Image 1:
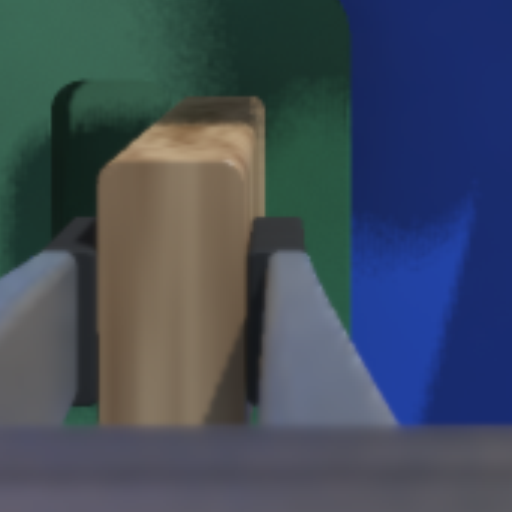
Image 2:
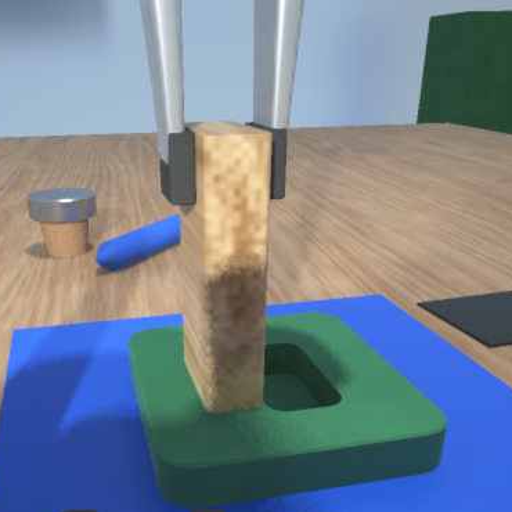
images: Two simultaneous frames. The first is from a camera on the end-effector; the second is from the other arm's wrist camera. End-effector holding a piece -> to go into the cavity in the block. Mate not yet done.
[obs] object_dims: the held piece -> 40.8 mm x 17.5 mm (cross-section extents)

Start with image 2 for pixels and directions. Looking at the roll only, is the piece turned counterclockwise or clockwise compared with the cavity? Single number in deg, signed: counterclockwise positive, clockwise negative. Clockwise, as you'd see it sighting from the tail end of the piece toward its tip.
0

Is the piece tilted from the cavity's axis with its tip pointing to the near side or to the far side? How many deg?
Near side, 1 degree

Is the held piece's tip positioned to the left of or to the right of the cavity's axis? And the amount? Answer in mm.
Left, 21 mm

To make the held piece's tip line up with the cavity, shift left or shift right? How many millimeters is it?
Right, 21 mm

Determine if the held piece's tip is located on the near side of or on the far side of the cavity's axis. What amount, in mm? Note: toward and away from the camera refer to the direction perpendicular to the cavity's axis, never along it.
Near side, 7 mm

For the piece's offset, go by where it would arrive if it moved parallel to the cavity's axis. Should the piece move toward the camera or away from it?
away

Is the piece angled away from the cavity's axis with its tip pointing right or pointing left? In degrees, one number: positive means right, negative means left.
0

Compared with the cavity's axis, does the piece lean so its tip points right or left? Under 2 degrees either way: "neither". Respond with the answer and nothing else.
neither

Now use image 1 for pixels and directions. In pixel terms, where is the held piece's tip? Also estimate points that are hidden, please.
(221, 198)

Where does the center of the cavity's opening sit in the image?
(111, 199)

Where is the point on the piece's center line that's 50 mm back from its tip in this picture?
(194, 269)

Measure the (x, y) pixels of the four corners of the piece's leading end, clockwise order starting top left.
(177, 95), (264, 95), (264, 300), (177, 300)

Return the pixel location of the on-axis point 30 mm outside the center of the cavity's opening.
(79, 235)

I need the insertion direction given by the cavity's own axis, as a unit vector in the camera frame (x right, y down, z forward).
[0.00, 0.00, 1.00]

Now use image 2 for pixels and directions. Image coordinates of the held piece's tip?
(220, 380)

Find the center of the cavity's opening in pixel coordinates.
(284, 373)

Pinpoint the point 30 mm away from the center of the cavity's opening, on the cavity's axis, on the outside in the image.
(288, 287)

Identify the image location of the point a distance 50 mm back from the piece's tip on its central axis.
(220, 225)

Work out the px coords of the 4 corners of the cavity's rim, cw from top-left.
(230, 348), (295, 341), (348, 403), (271, 413)

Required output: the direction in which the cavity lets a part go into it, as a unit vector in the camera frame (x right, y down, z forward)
[0.02, 0.89, 0.45]

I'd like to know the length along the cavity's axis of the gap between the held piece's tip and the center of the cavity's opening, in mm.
0 mm

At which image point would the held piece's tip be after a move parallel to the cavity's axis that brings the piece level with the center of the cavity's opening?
(220, 381)

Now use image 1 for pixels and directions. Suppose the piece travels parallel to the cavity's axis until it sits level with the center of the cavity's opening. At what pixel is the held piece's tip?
(221, 197)

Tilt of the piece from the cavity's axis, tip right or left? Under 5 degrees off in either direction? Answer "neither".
neither

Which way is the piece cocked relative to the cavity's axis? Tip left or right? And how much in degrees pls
Right, 1 degree

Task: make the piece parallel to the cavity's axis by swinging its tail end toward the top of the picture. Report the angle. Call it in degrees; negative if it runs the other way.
0
